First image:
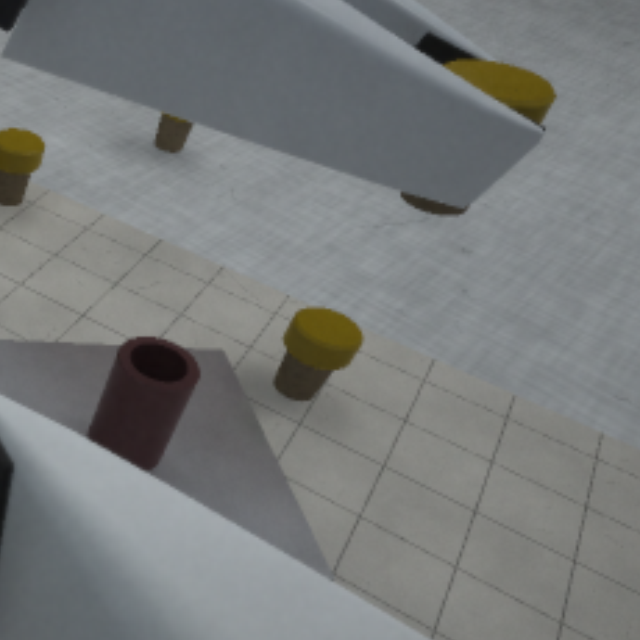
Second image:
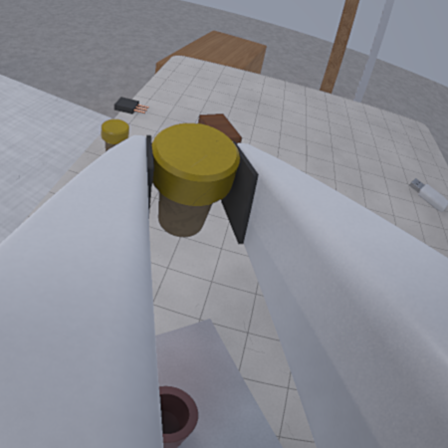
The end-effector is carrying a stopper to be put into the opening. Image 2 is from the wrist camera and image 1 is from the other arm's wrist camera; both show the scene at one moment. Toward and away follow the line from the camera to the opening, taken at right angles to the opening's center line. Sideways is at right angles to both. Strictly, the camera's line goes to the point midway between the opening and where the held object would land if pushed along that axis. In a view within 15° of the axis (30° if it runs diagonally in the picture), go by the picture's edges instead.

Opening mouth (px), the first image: (159, 362)
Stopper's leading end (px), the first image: (433, 199)
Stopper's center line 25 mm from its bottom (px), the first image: (493, 84)
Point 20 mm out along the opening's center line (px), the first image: (184, 303)
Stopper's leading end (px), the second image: (181, 218)
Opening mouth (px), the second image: (166, 413)
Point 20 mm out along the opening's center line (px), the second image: (174, 398)
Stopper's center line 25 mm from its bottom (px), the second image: (196, 150)
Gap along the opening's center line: 60 mm
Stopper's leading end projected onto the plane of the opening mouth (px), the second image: (161, 320)
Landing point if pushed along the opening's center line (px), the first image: (310, 400)
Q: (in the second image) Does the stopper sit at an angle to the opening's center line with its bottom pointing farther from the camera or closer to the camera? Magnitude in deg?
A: Farther, 4 degrees
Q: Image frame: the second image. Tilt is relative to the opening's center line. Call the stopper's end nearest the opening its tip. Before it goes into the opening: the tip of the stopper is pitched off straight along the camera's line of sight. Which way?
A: Away from the lens
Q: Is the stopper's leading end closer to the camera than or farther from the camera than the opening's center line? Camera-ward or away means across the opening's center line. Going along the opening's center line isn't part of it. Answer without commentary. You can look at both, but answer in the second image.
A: Farther
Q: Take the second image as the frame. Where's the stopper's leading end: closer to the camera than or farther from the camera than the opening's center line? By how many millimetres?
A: Farther, 37 mm
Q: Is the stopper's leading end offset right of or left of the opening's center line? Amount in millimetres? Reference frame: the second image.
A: Left, 12 mm
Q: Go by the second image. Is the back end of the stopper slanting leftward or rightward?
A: It slants rightward.
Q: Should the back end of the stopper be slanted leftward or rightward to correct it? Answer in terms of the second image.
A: It should be slanted leftward.
